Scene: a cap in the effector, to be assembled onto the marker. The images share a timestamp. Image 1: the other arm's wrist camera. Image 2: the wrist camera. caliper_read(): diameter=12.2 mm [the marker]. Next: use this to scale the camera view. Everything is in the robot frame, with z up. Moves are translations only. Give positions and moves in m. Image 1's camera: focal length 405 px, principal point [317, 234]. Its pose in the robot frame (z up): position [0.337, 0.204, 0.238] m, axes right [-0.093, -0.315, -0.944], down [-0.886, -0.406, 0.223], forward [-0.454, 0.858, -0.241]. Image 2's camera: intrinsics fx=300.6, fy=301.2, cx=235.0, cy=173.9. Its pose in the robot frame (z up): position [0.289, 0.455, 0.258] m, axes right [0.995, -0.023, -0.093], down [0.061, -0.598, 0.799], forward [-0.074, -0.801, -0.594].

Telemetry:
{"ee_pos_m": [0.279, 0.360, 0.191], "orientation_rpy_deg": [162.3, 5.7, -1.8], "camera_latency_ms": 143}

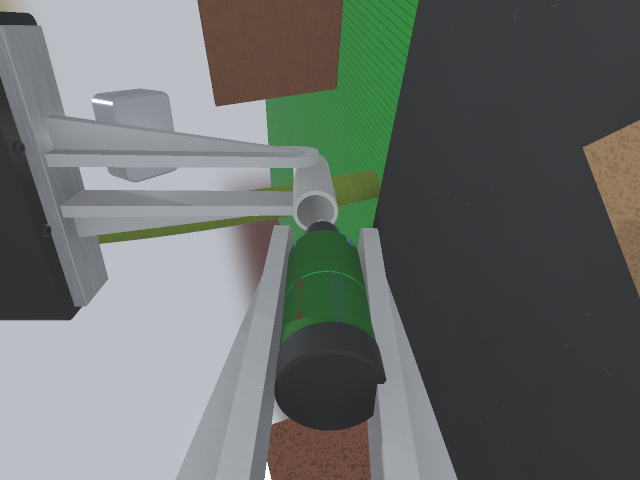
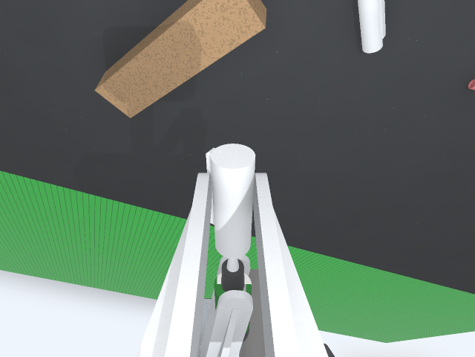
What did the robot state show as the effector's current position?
[0.279, 0.360, 0.191]
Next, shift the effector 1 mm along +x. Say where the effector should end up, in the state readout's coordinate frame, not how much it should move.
[0.280, 0.360, 0.191]
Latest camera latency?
143 ms
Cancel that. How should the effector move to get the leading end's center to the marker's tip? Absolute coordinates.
[0.279, 0.350, 0.192]
